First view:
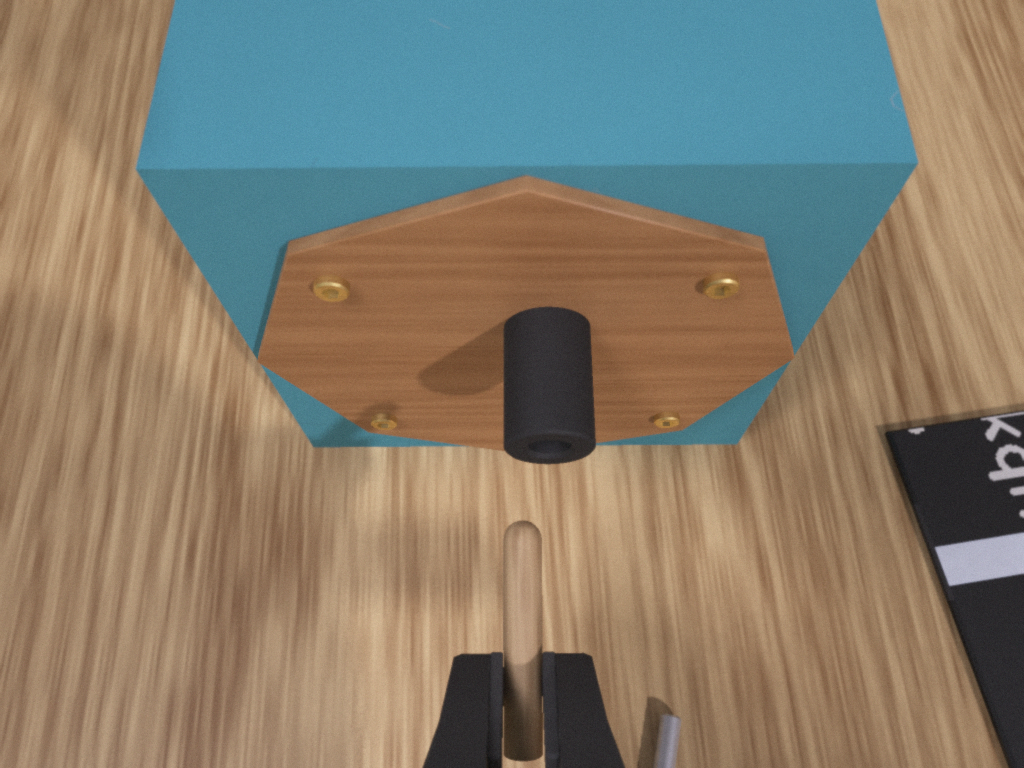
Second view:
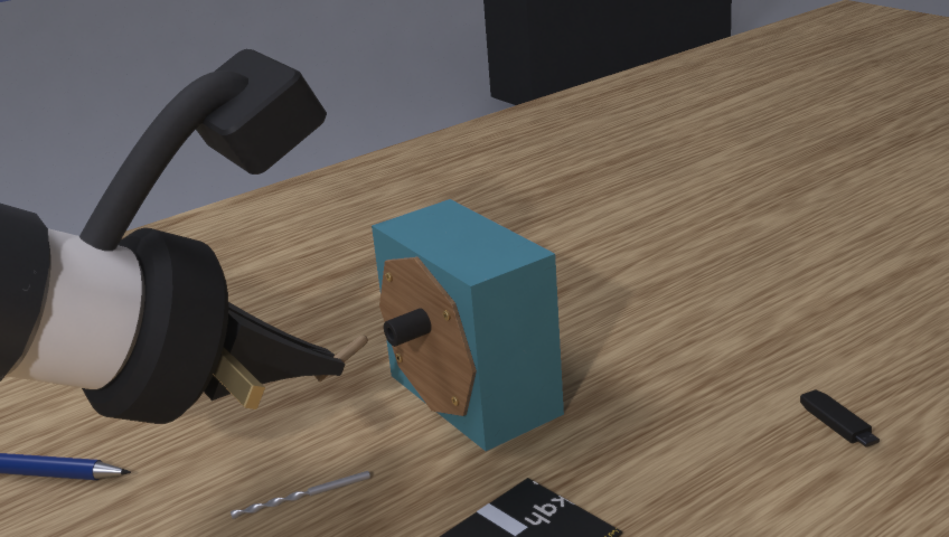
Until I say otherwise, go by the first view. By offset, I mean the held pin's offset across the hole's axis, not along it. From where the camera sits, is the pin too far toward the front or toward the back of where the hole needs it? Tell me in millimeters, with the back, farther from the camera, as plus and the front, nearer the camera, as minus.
-1.0 mm

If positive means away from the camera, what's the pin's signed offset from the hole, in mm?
-1.0 mm

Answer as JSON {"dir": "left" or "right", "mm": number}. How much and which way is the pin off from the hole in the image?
{"dir": "left", "mm": 3.8}

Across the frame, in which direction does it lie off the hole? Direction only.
left

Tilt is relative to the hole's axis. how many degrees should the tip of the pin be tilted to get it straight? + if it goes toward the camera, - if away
-22°
